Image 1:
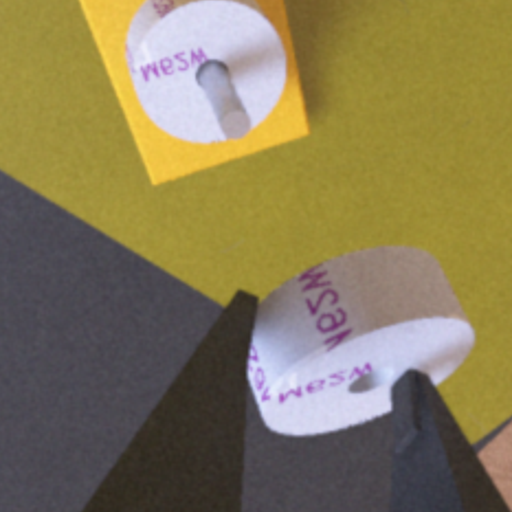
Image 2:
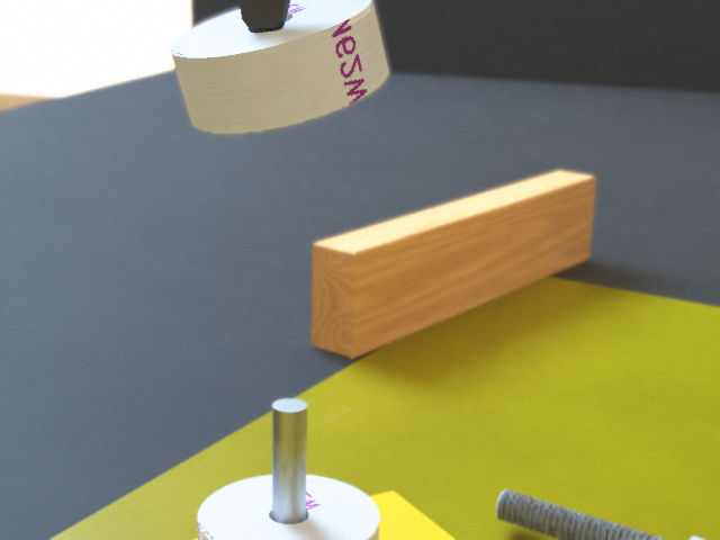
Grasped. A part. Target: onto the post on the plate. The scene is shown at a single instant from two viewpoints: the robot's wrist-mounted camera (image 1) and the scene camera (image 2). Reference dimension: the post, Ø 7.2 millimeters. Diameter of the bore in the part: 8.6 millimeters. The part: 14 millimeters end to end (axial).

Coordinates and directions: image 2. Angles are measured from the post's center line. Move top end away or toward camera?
away

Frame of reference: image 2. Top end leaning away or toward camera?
toward

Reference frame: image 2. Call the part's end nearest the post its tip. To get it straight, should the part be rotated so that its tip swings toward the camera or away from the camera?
Toward the camera

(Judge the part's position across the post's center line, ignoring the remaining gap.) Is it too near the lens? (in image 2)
Yes

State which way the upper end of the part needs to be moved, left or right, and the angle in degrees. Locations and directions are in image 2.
Right, 15 degrees

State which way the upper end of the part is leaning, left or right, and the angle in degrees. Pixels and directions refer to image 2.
Left, 15 degrees
